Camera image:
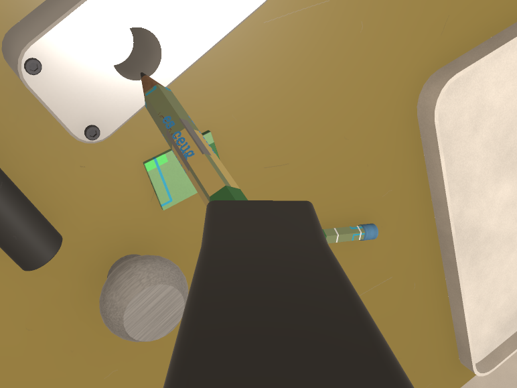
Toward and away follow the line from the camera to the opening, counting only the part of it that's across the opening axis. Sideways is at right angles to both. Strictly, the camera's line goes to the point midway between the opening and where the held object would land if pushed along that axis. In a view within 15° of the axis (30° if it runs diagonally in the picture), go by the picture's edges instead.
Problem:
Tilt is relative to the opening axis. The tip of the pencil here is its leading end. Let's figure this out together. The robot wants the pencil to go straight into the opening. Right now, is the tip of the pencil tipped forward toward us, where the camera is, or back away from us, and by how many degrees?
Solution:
Forward toward us, 7 degrees.
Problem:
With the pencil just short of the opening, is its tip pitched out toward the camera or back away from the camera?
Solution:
Out toward the camera
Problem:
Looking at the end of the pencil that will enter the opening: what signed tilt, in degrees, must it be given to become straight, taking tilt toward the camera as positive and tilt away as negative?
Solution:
-7°
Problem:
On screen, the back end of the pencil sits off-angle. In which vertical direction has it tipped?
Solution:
Down
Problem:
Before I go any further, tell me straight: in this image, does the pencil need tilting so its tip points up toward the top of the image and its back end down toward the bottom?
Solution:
No
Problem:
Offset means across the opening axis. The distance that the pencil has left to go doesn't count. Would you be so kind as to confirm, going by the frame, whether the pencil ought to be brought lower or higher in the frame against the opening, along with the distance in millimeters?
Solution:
Higher, 5 mm
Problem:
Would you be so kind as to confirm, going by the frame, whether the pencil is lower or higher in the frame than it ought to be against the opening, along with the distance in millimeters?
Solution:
Lower, 5 mm
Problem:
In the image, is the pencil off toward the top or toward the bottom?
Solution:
Bottom
